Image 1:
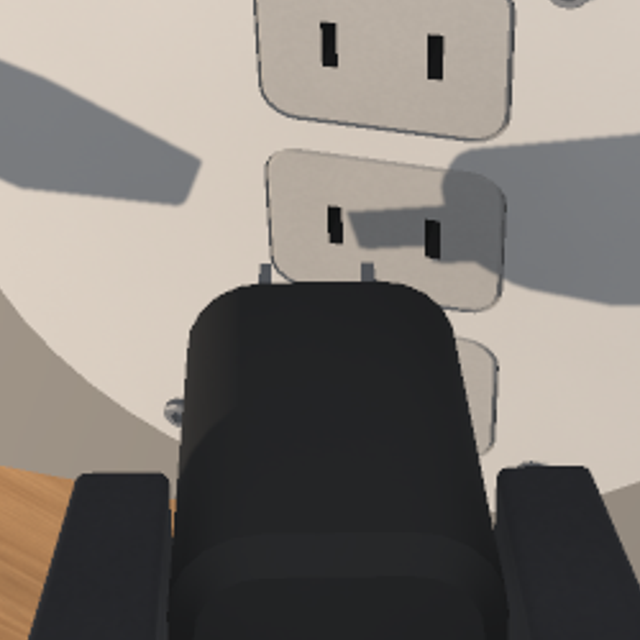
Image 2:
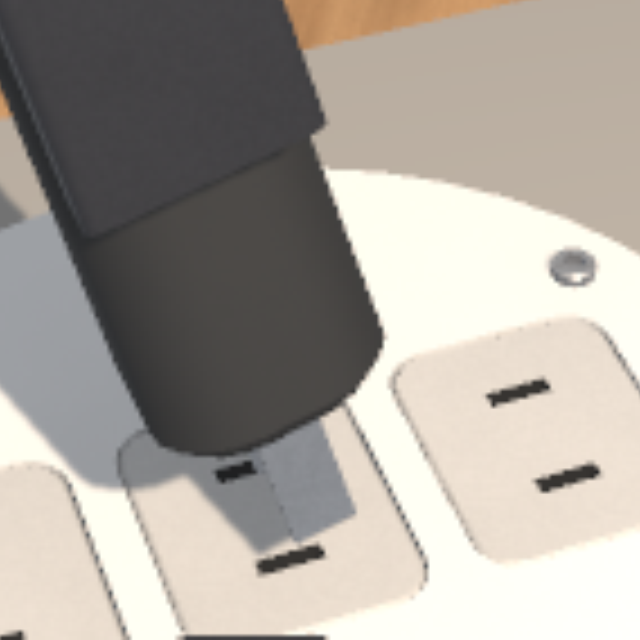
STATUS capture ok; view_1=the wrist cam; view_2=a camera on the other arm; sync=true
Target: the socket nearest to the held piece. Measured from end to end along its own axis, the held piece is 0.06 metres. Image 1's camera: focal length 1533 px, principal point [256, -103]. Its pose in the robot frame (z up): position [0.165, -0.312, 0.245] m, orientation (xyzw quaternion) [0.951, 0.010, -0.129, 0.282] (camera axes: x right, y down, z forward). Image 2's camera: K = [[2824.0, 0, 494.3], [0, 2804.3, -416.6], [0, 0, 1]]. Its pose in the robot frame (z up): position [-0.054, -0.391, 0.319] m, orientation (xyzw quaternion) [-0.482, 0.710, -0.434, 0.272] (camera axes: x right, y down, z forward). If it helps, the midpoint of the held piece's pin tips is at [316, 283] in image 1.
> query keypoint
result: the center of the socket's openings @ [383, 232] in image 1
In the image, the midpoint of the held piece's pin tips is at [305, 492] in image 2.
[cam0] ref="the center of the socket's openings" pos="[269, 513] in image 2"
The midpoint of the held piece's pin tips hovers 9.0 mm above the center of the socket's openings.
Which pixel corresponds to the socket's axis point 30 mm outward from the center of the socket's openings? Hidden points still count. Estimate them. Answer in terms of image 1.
[334, 421]
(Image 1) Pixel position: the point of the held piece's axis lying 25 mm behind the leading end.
[324, 410]
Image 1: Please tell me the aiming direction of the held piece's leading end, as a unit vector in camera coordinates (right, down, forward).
[0.00, -0.32, 0.95]
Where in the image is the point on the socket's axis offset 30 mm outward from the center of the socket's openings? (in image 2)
[267, 283]
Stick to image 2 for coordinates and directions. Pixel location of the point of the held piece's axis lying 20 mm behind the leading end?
[238, 323]
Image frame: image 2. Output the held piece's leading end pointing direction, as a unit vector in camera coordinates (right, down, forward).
[0.29, 0.90, 0.33]
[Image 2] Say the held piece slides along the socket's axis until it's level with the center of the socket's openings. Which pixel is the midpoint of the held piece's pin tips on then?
[305, 559]
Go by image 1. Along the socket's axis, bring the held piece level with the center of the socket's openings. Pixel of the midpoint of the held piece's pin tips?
[331, 232]
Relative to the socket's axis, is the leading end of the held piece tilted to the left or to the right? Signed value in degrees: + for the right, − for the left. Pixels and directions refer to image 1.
-11
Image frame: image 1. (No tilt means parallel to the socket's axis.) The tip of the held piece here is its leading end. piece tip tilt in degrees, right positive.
-11
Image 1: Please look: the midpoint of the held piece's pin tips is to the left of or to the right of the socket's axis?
left
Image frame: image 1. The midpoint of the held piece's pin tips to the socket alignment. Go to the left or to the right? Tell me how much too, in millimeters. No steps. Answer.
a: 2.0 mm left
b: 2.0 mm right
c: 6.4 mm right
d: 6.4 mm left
c
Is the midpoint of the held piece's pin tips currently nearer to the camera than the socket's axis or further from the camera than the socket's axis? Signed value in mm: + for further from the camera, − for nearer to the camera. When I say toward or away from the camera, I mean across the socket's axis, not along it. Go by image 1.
+2.8
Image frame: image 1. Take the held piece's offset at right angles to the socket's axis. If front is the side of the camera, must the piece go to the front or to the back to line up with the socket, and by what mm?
To the front, 2.8 mm.
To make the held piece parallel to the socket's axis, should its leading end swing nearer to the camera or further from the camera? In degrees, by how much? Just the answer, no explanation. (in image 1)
17° nearer
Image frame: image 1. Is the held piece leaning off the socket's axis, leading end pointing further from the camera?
yes
